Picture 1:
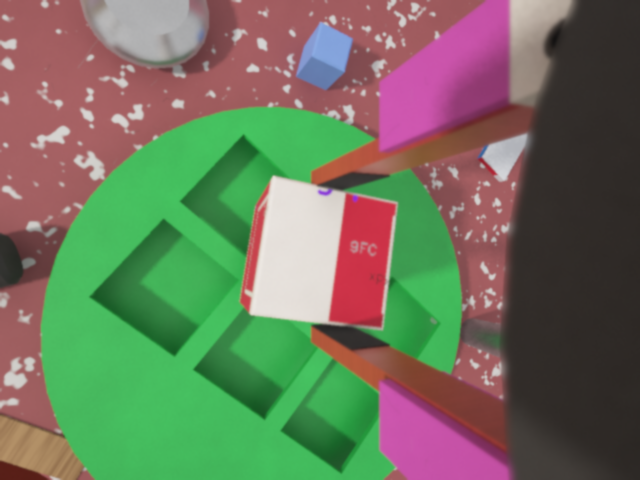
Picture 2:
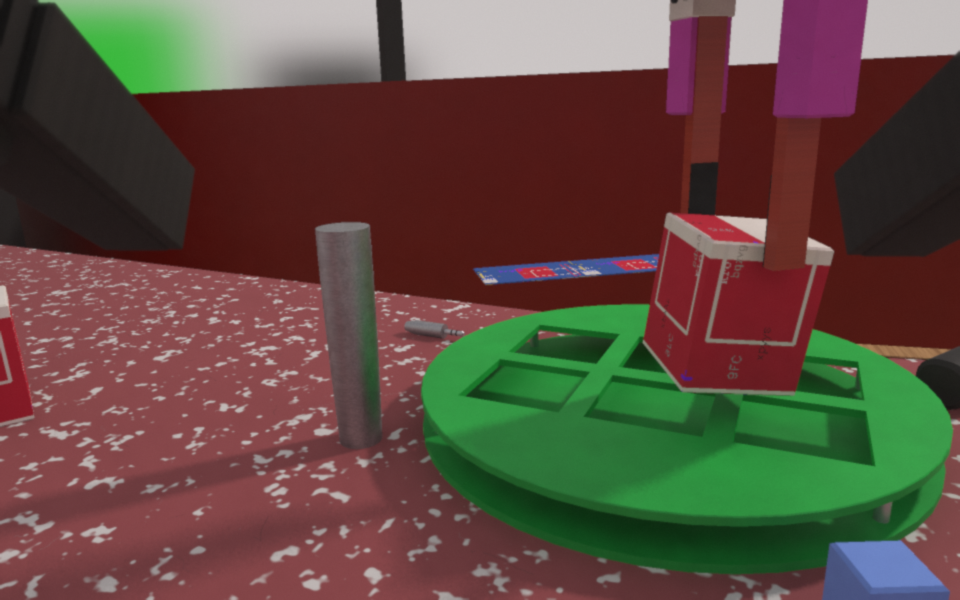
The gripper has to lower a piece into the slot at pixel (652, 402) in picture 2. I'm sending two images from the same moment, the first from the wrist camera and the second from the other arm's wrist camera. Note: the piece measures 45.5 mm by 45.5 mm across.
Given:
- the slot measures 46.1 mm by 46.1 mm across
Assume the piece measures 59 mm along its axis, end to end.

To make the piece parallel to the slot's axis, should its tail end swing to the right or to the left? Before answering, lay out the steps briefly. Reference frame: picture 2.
Leading end at (713,369)
50 mm back along its center line: (739,252)
If it were straight, that would be at (721,250)
The difference has a component of 17.8 px to the right
At about 2.73 px/mm, that's 17.8 / 2.73 = 6.5 mm
Its tail end leans asin(6.5 / 50) = 7° that way, so its leading end points to the left
Answer: left

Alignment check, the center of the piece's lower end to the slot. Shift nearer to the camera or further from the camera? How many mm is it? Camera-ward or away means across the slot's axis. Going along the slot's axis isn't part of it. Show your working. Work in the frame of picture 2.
Picture 2: leading end at (713,369), slot at (652,402)
Picture 1: leading end at (294,260), slot at (327,270)
Let g be the gap along the axis, d the offset away from picture 2's camera, and s the offset to the right in picture 2
s ≈ 23.2 mm
In picture 2 it looks 15.6 mm out along the axis: 0.91 g + 0.42 d - 0.02 s = 15.6
In picture 1 it looks -1.5 mm across the axis (down is positive): 0.93 d - 0.36 s = -1.5
Solving: g = 14.3 mm, d = 7.4 mm
Answer: 7.4 mm nearer

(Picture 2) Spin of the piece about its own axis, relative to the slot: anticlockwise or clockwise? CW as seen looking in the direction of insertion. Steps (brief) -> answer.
Across its leading end, its midline runs from (662,367) to (763,371)
Matched to the slot, that would run from (660,355) to (769,383)
So it's rolled about 31° anticlockwise
Answer: anticlockwise

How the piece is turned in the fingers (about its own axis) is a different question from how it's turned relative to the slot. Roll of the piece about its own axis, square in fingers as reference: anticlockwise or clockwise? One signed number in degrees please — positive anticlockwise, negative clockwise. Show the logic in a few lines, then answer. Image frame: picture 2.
Across its leading end, its midline runs from (662,367) to (763,371)
Square in the fingers, that would run from (666,371) to (758,367)
So it's rolled about 10° clockwise
Answer: -10

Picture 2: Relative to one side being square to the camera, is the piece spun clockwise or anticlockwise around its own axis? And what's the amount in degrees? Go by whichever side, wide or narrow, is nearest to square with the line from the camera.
28° anticlockwise

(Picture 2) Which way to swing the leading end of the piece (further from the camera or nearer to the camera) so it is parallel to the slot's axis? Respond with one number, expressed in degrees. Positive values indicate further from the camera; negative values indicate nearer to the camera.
-1
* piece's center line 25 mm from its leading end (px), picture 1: (306,258)
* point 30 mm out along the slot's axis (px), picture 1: (352,275)
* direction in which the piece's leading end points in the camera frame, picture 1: [-0.27, 0.09, 0.96]
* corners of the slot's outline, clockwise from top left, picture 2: (612,374), (717,389), (702,437), (583,416)
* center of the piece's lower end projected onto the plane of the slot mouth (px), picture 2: (710,401)
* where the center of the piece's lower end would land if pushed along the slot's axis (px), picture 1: (286,259)

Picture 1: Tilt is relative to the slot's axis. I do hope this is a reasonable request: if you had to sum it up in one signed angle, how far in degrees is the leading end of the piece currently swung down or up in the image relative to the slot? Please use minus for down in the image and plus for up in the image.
-4°

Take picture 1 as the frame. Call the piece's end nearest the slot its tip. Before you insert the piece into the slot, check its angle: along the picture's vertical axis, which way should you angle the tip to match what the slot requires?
Up

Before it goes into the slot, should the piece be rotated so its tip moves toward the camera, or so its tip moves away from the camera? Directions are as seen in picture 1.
It should be rotated so its tip moves toward the camera.
